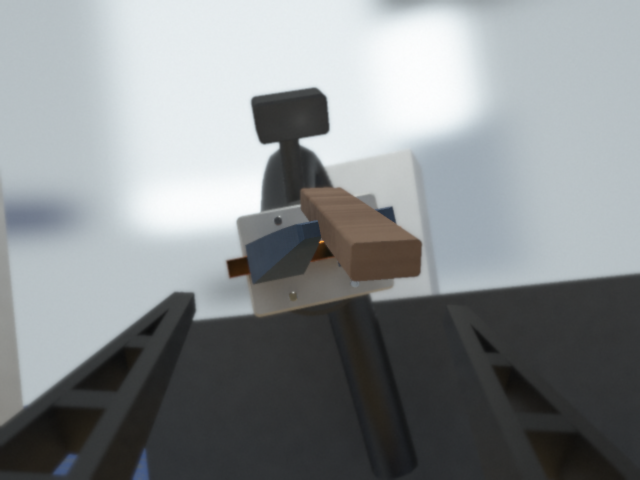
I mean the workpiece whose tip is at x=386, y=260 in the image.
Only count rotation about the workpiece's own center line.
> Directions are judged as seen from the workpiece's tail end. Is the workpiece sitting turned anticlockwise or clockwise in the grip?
Anticlockwise

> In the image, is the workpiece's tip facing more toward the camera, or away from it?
Toward

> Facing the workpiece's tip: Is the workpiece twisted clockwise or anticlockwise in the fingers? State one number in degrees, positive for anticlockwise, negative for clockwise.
-8

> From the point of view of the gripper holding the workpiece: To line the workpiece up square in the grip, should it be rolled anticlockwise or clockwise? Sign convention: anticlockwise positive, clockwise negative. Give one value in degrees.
-8

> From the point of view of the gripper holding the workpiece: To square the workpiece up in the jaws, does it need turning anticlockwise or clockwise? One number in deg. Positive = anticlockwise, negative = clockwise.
-8
